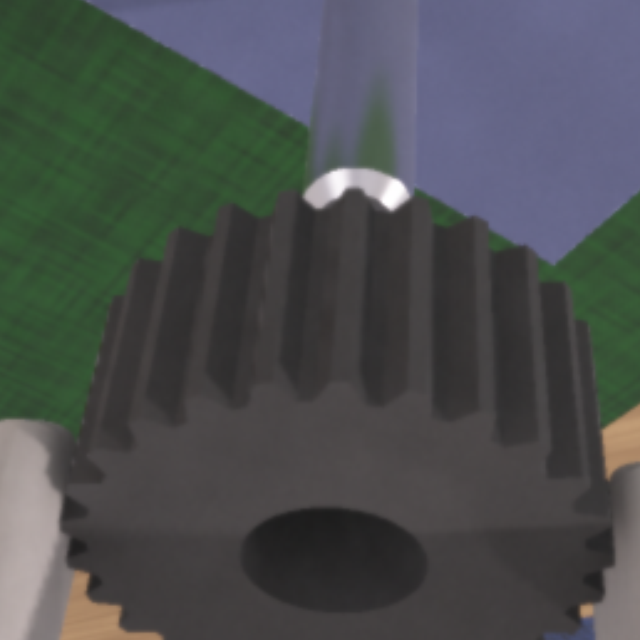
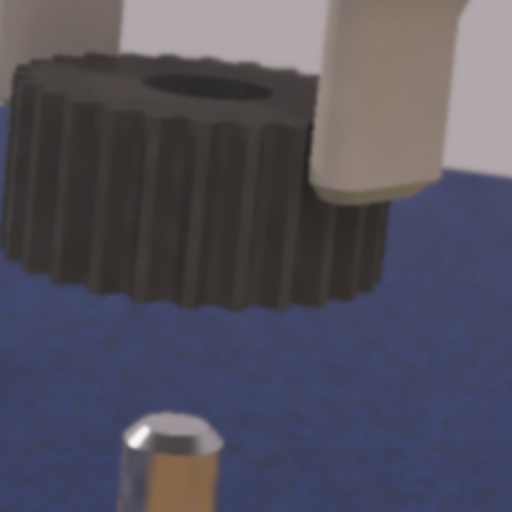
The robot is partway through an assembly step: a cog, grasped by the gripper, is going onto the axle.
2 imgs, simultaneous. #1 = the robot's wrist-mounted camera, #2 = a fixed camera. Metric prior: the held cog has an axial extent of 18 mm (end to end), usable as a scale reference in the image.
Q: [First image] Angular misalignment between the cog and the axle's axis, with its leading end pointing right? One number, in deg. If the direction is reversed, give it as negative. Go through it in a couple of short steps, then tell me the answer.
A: Leading end at (346, 372)
10 mm back along its center line: (339, 469)
If it were straight, that would be at (339, 469)
The difference has a component of 0.1 px left
At about 12.97 px/mm, that's 0.1 / 12.97 = 0.0 mm
Its rear end leans asin(0.0 / 10) = 0° that way
Final answer: 0
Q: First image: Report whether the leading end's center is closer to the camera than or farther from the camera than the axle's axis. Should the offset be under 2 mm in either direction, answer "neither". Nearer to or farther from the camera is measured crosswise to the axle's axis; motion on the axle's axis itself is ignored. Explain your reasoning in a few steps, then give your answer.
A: The first image: leading end at (346, 372), axle at (356, 223)
The second image: leading end at (191, 259), axle at (175, 424)
Let g be the gap along the axis, d the offset away from the first image's camera, and s the offset to the right in the first image
s ≈ -0.1 mm
In the first image it looks 12.3 mm out along the axis: 0.67 g + 0.74 d = 12.3
In the second image it looks 17.3 mm out along the axis: 0.95 g + 0.23 d + 0.21 s = 17.3
Solving: g = 18.2 mm, d = 0.1 mm
Final answer: neither
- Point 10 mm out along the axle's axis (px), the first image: (351, 301)
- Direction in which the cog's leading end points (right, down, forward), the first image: [0.07, -0.71, 0.70]
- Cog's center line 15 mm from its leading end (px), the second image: (205, 119)
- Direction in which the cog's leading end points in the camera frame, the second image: [-0.11, 0.98, 0.18]
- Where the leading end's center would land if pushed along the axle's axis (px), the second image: (175, 424)
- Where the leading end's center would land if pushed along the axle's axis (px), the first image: (355, 224)
